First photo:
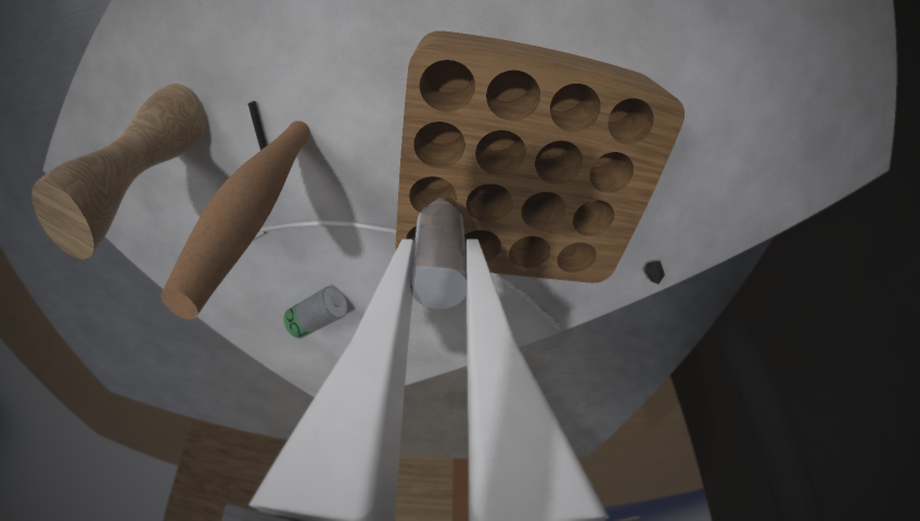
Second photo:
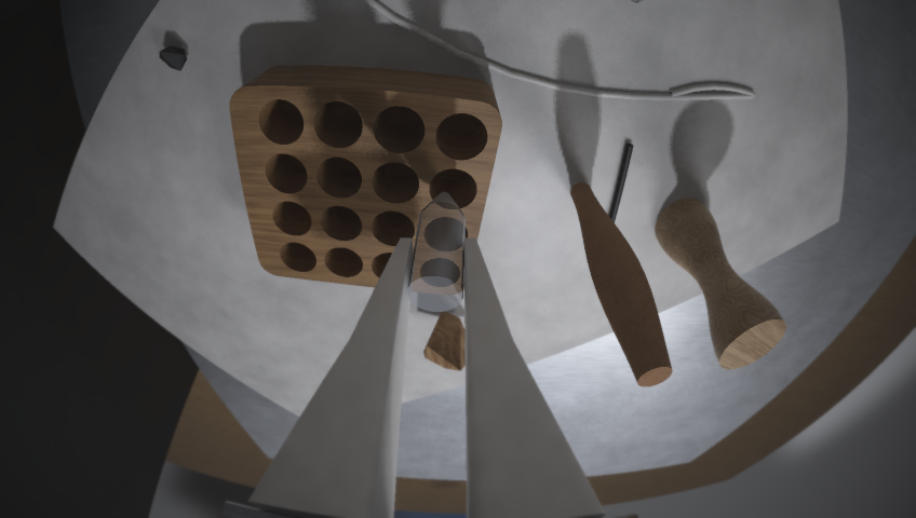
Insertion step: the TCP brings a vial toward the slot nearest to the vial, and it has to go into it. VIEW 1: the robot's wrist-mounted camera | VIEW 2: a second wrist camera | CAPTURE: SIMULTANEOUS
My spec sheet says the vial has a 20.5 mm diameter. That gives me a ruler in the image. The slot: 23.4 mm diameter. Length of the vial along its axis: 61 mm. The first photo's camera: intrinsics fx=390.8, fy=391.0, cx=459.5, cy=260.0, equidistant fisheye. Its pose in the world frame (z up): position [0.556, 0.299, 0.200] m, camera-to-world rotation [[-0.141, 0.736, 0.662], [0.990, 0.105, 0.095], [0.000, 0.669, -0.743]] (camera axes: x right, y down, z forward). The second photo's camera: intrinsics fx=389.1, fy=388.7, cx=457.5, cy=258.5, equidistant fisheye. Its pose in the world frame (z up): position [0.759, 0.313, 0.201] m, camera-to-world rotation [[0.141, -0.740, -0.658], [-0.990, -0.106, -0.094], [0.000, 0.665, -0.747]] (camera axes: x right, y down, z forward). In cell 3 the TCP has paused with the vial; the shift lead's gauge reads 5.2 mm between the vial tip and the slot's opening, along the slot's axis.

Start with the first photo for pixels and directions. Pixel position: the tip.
(440, 202)
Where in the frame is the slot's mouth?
(432, 197)
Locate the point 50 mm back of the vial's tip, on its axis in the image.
(439, 269)
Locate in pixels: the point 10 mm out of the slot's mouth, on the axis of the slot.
(431, 208)
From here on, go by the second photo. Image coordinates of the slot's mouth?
(453, 189)
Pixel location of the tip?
(444, 196)
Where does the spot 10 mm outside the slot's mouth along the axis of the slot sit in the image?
(452, 201)
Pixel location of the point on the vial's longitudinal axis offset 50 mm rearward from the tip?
(437, 273)
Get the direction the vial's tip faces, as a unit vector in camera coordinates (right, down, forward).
[0.03, -0.71, 0.71]
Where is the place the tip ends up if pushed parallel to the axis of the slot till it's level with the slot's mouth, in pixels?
(444, 190)
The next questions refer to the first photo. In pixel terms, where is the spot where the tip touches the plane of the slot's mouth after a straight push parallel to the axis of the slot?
(441, 196)
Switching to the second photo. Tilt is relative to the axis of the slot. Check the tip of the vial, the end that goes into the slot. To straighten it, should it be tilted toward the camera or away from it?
Away from it
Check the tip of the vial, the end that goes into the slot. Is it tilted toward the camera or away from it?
Toward the camera
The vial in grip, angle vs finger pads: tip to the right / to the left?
Right
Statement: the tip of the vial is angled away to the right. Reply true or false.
true
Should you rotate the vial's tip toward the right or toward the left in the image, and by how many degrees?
Toward the left, 2°
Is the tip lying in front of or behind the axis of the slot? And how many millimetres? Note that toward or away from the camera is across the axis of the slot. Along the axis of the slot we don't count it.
Behind, 0.5 mm
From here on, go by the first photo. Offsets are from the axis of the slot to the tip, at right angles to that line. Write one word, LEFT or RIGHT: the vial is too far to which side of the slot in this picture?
RIGHT
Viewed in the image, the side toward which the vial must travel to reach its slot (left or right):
Left
